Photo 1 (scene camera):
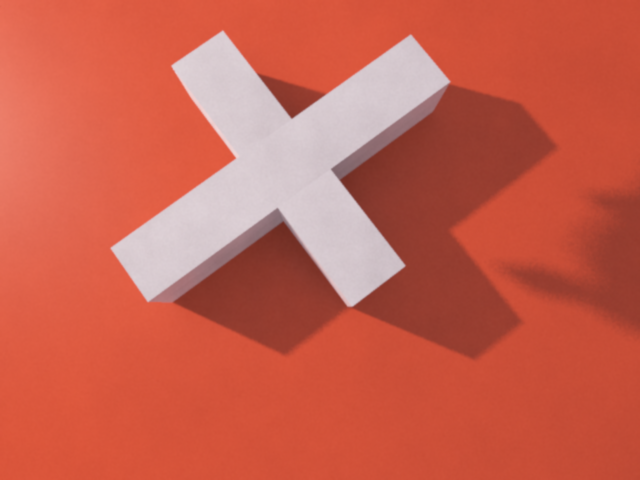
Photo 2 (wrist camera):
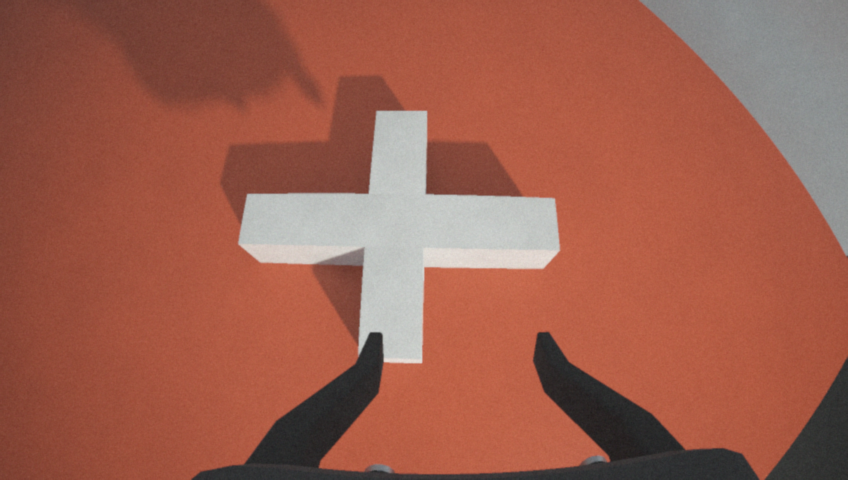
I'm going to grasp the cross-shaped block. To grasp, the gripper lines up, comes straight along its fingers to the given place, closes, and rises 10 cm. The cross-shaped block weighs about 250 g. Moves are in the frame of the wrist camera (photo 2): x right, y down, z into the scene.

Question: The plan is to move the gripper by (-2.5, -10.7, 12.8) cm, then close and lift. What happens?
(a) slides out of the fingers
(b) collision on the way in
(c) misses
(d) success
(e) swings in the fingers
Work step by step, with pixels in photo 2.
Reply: Open fingertips: (364, 118) and (439, 118)
Their height above the table: 2.2 cm
Way in: clear.
The fingers overlap it by 2.0 cm from their tips.
Width at the pads: 2.9 cm
Once gripped, the pads press on it head-on.
Weight: about 250 g
Center of mass: (397, 231)
The pads can hold that.
Answer: d

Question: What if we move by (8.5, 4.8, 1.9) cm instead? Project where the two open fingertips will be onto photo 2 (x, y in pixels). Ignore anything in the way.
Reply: (608, 443) and (699, 427)

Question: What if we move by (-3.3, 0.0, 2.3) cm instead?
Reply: (299, 329) and (426, 333)

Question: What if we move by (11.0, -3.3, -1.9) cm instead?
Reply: (741, 239) and (821, 240)

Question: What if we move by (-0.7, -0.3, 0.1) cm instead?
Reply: (360, 336) and (511, 337)
